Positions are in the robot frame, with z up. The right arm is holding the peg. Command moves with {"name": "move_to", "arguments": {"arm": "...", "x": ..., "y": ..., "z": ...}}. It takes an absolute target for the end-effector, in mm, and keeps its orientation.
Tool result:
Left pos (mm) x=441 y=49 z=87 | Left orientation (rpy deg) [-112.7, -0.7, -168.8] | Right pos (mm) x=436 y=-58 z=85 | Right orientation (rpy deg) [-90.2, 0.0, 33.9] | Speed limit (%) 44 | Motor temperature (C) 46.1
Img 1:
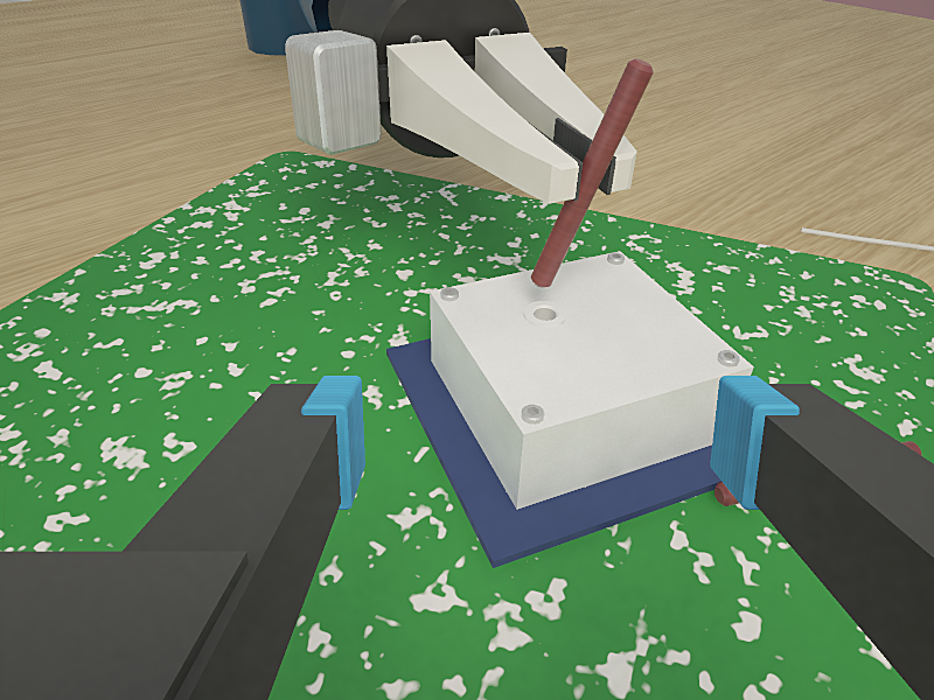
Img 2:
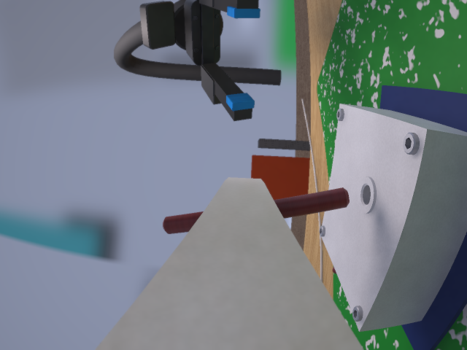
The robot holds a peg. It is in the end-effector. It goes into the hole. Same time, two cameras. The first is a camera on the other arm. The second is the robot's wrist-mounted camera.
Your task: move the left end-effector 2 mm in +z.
{"name": "move_to", "arguments": {"arm": "left", "x": 441, "y": 49, "z": 89}}
